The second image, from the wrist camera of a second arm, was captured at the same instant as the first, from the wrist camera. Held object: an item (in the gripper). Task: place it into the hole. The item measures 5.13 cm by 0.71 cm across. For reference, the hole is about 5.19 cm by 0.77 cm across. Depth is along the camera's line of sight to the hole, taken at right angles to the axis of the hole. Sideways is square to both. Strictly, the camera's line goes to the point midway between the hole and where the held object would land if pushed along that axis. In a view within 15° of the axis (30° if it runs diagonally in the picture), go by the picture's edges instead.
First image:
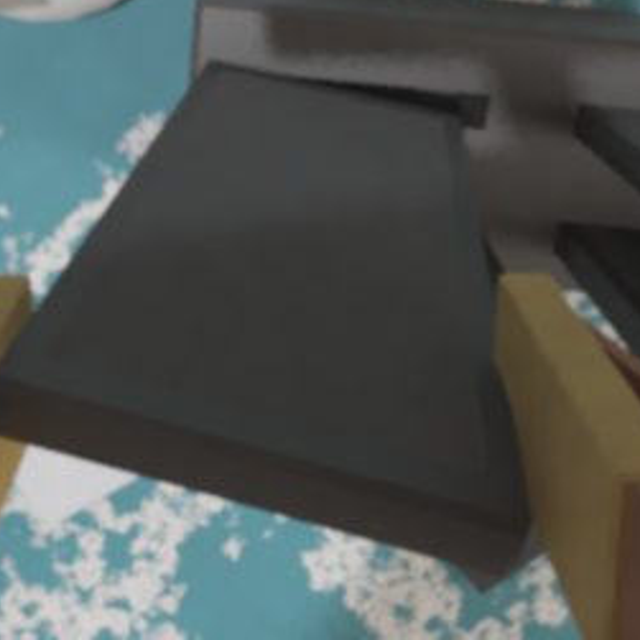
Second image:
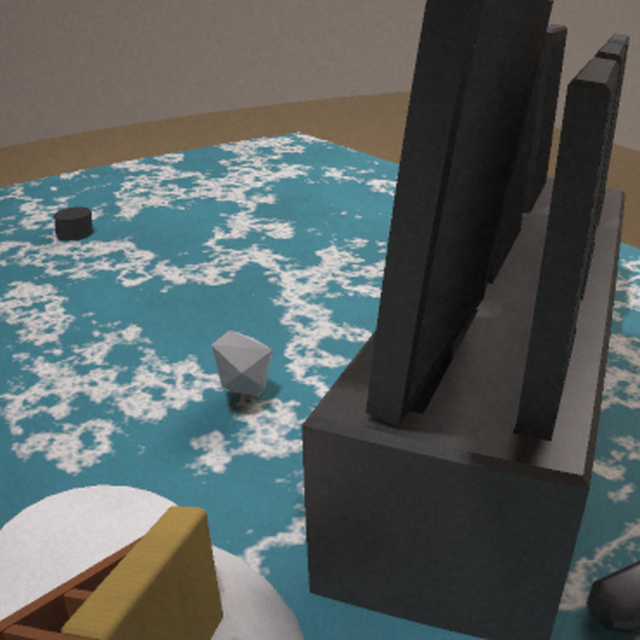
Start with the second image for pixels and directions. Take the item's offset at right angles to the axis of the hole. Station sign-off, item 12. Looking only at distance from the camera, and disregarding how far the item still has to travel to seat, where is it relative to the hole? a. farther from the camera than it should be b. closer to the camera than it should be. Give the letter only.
b
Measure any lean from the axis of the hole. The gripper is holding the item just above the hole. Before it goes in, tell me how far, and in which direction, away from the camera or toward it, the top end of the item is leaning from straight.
9 degrees, toward the camera
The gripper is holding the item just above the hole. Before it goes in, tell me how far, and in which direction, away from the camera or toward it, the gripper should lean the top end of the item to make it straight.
9 degrees, away from the camera
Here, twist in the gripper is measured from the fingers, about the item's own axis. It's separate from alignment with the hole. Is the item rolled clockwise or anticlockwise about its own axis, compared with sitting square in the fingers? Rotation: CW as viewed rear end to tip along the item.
clockwise
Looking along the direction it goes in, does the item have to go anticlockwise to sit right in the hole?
Yes
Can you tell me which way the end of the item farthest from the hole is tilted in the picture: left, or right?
Right
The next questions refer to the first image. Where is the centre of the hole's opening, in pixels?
(363, 100)
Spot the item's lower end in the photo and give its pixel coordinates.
(329, 101)
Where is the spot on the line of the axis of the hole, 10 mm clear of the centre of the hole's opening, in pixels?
(369, 114)
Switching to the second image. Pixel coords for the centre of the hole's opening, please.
(438, 351)
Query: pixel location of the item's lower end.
(430, 352)
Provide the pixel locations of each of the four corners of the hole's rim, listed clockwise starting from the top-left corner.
(450, 304), (478, 309), (423, 414), (386, 406)
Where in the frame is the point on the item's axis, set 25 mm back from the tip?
(449, 256)
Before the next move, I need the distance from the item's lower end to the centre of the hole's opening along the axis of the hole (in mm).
3.6
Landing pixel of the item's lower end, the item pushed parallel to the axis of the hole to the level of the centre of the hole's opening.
(429, 366)
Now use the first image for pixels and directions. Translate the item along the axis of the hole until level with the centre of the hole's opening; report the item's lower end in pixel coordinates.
(328, 97)
